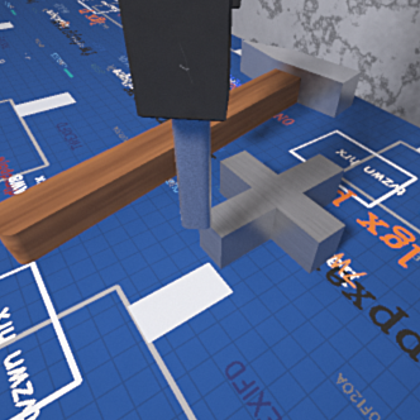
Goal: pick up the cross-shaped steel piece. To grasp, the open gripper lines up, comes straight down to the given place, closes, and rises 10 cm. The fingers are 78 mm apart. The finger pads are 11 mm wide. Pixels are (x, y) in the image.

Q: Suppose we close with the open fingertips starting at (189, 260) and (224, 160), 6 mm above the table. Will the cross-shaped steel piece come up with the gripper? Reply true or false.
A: false
